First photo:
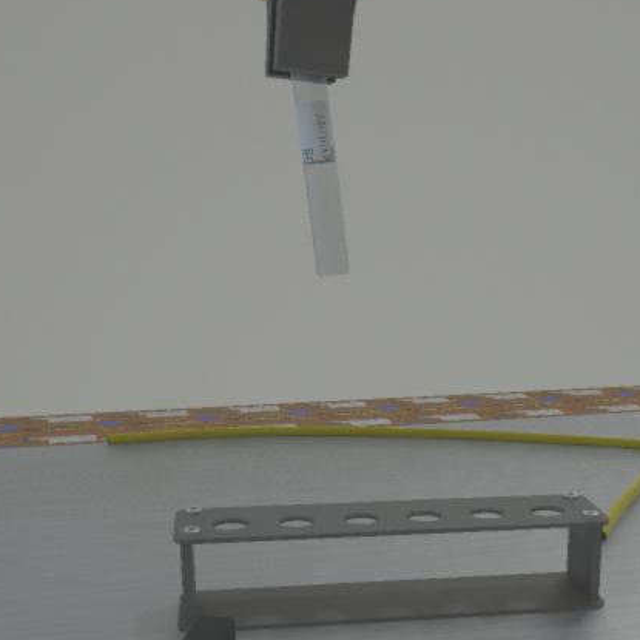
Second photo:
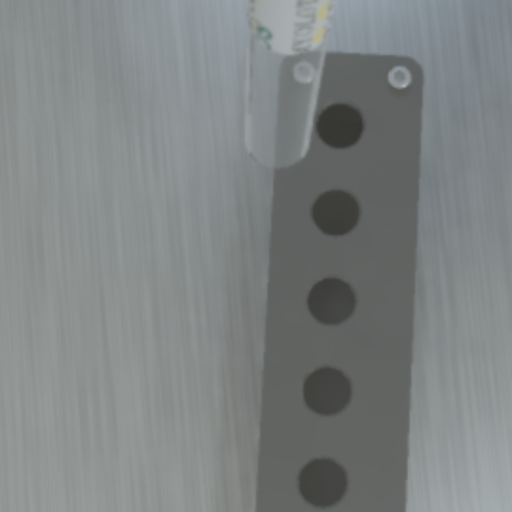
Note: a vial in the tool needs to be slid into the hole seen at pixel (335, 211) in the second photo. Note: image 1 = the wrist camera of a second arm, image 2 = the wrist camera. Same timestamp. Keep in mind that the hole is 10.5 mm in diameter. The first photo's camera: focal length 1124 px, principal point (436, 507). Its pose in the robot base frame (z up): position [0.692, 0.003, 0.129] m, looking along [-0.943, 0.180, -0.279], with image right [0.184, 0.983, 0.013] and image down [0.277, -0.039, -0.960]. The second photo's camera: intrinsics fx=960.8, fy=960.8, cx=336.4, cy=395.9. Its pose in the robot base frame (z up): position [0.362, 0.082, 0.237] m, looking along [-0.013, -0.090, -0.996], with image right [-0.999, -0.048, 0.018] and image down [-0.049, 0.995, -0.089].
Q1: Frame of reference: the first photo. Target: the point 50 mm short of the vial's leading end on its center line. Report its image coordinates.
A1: (310, 88)
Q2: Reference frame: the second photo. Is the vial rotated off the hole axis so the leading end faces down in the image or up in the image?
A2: Down
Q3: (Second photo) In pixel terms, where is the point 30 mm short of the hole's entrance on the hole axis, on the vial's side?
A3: (338, 167)
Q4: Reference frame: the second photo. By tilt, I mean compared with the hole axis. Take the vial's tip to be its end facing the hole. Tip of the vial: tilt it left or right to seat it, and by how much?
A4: Right by 5°
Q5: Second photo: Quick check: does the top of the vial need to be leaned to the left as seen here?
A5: Yes.
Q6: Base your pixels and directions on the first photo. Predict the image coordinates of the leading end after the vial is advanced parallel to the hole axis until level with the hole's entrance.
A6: (337, 528)
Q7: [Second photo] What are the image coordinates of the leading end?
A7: (276, 141)
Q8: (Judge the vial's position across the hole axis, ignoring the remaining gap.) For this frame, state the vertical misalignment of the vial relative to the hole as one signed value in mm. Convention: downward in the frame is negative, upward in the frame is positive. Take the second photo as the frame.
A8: -11.2 mm
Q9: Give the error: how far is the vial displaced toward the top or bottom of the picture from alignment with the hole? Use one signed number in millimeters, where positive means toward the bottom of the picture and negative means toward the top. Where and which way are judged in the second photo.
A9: +11.2 mm
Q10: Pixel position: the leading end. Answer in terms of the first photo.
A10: (333, 275)
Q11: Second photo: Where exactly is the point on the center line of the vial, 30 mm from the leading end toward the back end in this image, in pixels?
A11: (289, 19)
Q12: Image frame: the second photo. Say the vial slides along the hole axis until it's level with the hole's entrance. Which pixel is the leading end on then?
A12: (291, 261)
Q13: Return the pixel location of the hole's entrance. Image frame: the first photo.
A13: (296, 521)
